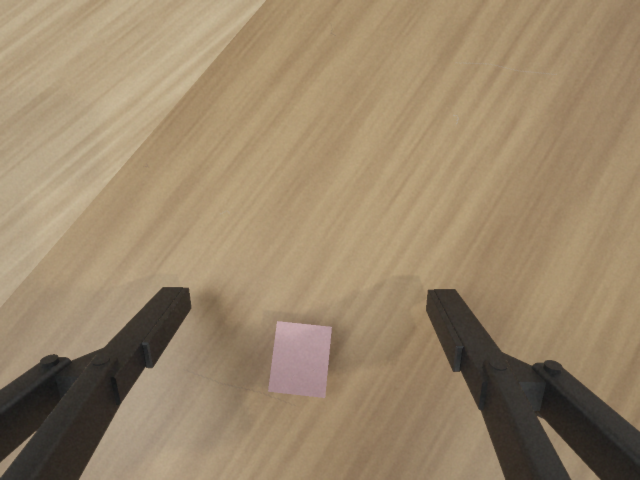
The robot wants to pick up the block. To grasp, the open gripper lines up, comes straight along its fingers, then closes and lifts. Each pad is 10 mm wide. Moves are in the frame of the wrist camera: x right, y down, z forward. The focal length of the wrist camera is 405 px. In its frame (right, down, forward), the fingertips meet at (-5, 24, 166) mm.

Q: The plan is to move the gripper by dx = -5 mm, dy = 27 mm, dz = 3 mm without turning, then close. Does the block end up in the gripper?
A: Yes.

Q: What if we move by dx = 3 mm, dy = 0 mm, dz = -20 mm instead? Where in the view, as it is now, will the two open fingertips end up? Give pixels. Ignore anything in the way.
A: (181, 305) and (449, 307)

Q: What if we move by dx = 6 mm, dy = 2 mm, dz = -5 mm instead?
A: (202, 305) and (446, 307)

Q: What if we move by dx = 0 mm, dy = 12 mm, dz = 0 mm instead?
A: (190, 326) and (426, 328)
